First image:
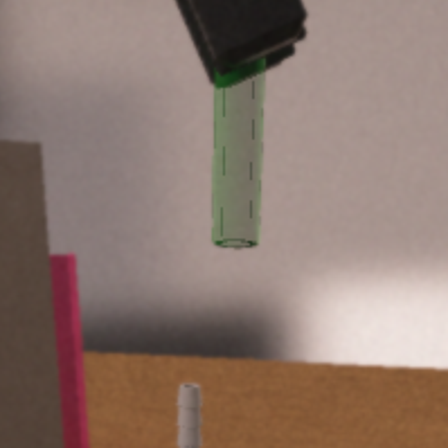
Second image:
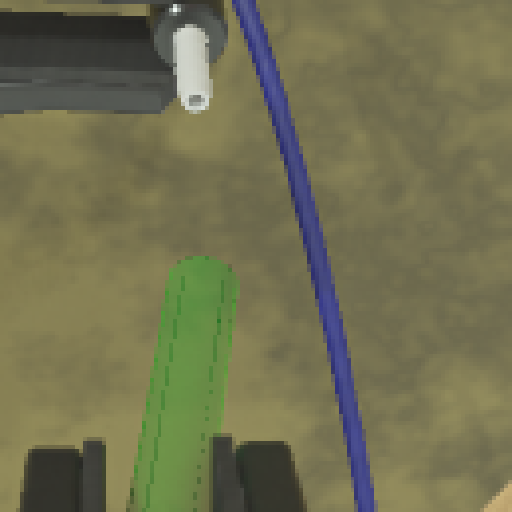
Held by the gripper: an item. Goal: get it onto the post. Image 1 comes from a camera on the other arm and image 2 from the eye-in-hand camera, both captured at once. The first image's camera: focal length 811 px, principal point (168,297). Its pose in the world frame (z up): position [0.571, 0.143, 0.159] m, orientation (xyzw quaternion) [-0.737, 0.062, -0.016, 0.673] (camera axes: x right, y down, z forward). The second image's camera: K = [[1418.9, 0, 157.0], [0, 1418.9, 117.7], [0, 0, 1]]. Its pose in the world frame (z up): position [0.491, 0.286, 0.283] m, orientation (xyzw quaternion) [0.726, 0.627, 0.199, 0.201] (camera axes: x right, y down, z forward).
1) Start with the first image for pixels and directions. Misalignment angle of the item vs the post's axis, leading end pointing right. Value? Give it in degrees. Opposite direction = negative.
-0.6
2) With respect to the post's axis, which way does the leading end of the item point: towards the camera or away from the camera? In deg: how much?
9.4 deg away
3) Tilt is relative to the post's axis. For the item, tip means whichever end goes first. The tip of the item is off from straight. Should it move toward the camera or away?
toward
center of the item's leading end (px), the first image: (235,243)
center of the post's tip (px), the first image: (189,385)
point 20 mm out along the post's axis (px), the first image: (190,273)
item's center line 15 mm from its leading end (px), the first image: (237,156)
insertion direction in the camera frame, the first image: [0.00, 1.00, 0.10]
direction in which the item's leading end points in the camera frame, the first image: [0.00, 0.97, 0.26]
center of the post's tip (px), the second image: (195,100)
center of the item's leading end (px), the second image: (203,280)
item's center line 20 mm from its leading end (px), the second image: (184,409)
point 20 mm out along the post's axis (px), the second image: (205,200)
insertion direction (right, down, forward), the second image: [-0.04, -0.59, 0.81]
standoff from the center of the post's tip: 25 mm
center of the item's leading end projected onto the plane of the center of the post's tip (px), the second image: (191,149)
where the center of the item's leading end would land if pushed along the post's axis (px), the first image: (234,386)
